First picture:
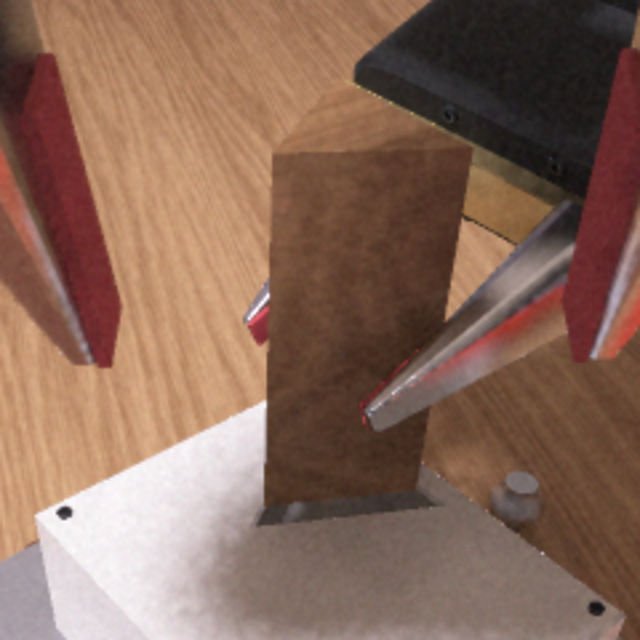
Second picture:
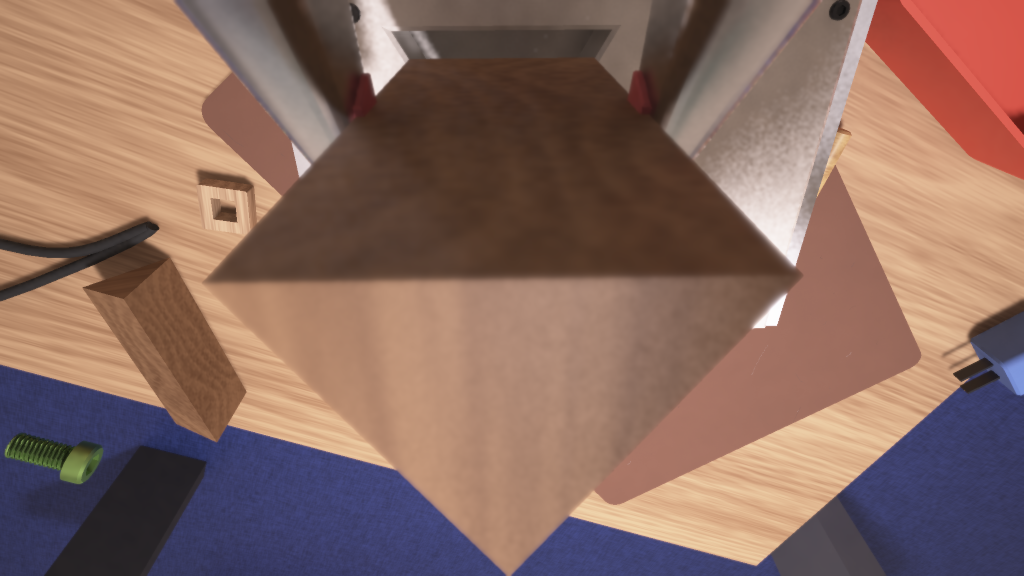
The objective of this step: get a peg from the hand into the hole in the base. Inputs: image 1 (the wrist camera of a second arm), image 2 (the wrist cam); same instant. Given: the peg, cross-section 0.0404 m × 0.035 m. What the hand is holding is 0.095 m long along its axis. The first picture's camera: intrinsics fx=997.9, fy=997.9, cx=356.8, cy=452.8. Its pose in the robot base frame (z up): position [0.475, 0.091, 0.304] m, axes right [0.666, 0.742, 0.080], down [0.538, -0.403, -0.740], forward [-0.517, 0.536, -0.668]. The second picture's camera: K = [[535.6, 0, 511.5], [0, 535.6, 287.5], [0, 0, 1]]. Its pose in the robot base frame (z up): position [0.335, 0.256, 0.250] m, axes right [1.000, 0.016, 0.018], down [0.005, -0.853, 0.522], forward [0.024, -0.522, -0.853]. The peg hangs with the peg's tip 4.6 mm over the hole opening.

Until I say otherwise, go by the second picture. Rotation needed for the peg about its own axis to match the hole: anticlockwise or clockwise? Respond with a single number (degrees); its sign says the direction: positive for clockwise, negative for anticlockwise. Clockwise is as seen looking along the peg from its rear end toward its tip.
0
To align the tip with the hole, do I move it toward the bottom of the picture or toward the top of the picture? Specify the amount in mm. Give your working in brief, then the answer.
Tip at (502, 112), hole at (502, 97)
Gap along the axis ≈ 4.6 mm
Pushed straight in, it lands at (502, 108)
Its miss has a component of 10.5 px toward the bottom of the picture
Scale that way ≈ 4.38 px/mm
Offset = 10.5 / 4.38 = 2.4 mm
So: up, 2.4 mm
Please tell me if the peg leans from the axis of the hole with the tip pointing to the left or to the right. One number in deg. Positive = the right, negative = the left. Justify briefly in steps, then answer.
Tip at (502, 112)
50 mm back along its center line: (503, 193)
If it were straight, that would be at (503, 193)
The difference has a component of 0.1 px to the left
At about 6.67 px/mm, that's 0.1 / 6.67 = 0.0 mm
Its rear end leans asin(0.0 / 50) = 0° that way
So: 0
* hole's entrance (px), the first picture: (337, 476)
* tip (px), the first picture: (331, 467)
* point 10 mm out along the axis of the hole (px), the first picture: (340, 448)
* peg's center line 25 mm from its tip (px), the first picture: (338, 394)
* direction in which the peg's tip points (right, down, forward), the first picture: [-0.08, 0.74, 0.67]
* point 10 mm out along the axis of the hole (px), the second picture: (502, 107)
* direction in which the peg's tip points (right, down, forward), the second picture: [-0.02, -0.52, 0.85]
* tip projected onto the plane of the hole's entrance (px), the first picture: (330, 480)
